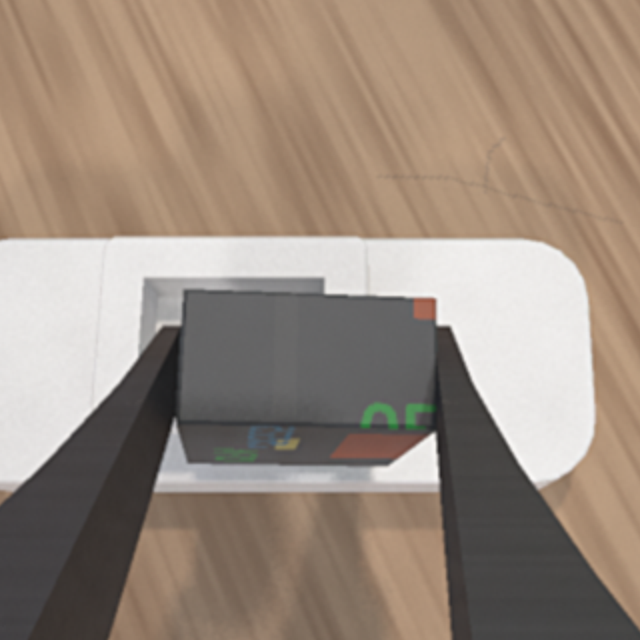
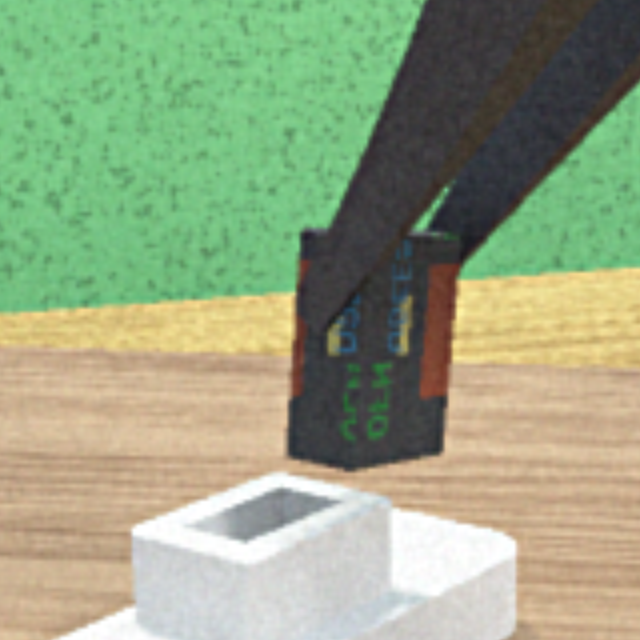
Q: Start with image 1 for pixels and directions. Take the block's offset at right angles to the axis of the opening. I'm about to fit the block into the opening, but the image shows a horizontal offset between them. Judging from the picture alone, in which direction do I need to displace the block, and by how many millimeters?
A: Left, 10 mm.

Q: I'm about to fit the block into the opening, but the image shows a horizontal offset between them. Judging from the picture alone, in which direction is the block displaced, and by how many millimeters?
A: Right, 10 mm.

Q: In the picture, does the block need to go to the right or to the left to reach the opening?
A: It needs to go to the left.

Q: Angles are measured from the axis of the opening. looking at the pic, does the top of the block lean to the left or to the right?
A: right

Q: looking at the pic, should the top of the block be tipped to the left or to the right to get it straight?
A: left

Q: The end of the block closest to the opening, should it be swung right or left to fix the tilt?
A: It should be swung right.

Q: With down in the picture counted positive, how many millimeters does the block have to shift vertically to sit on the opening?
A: -16 mm

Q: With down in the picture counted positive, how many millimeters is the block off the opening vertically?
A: 16 mm
